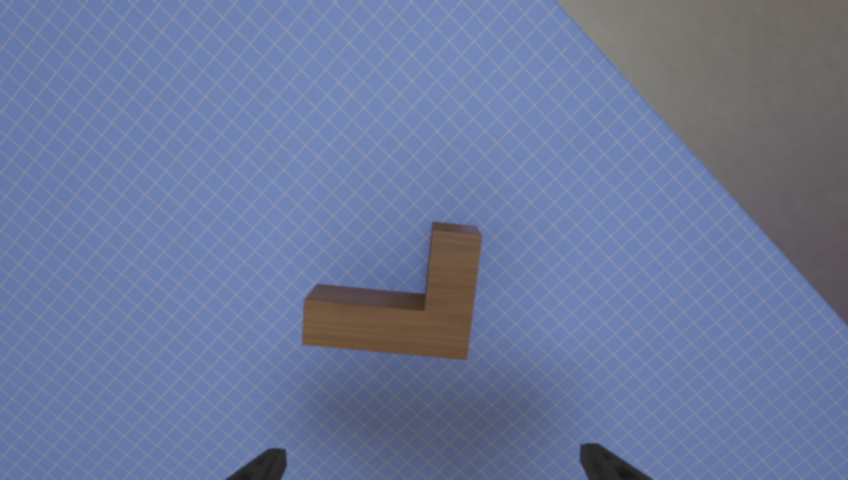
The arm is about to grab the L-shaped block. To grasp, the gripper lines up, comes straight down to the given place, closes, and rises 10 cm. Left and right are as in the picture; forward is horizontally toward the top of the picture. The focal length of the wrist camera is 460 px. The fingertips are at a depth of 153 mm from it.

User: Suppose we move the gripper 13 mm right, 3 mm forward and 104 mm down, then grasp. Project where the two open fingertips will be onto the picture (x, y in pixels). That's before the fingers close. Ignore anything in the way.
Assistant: (366, 328) and (542, 324)

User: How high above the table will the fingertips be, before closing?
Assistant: 8 mm

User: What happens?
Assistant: A finger hits the L-shaped block on the way in.
